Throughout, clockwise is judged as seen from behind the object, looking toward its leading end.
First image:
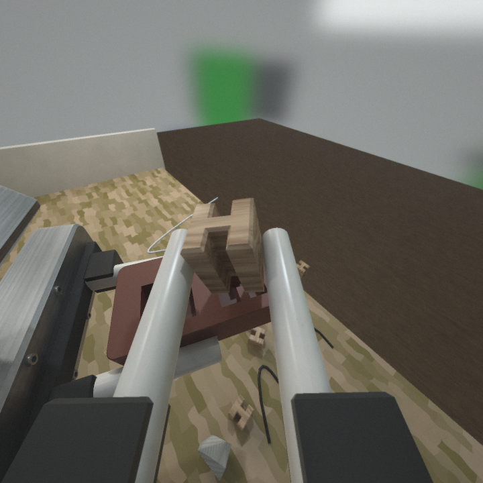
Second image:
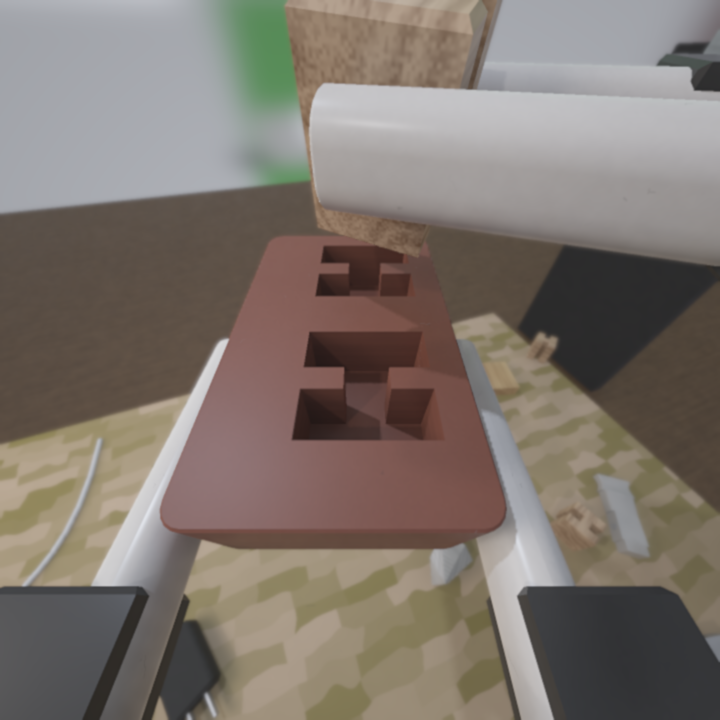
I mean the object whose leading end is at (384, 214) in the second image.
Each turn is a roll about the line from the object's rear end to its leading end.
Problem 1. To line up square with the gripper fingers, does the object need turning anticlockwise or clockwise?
Anticlockwise
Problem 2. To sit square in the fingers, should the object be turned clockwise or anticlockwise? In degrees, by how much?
4.3 deg anticlockwise
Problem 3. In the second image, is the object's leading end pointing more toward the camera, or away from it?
Away
